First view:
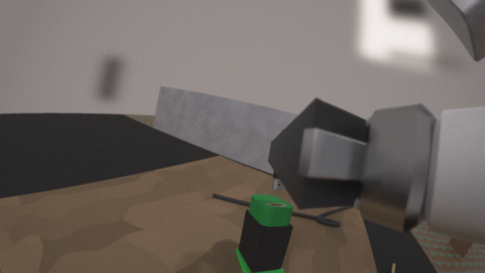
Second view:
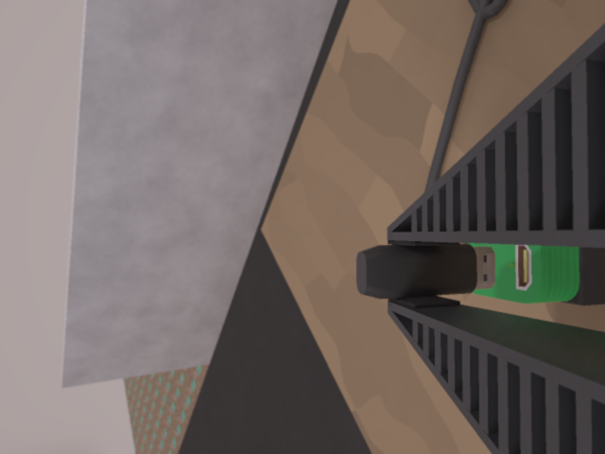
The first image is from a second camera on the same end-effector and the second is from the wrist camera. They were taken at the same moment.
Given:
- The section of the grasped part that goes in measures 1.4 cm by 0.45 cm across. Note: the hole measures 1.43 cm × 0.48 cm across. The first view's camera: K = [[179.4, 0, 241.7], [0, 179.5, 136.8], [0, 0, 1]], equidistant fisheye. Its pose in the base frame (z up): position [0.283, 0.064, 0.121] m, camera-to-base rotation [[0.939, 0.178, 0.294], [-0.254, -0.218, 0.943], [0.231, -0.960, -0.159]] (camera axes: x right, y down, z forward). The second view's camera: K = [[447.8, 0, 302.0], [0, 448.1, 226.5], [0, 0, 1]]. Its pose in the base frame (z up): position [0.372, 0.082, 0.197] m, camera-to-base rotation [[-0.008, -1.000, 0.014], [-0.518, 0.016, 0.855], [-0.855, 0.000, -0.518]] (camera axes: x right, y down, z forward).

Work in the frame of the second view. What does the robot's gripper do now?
It's lined up and straight, so guide it straight in.
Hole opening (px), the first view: x=277, y=205
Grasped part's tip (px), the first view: x=280, y=189
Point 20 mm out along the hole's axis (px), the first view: x=281, y=181
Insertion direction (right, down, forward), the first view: [-0.16, 0.98, -0.07]
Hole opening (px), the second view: x=523, y=266
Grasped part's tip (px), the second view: x=491, y=267
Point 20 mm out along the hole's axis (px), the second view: x=474, y=268
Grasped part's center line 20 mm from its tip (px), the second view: x=439, y=269
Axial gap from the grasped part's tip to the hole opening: 13.5 mm
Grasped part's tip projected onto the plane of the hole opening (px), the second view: x=523, y=266
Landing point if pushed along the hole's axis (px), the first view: x=277, y=205
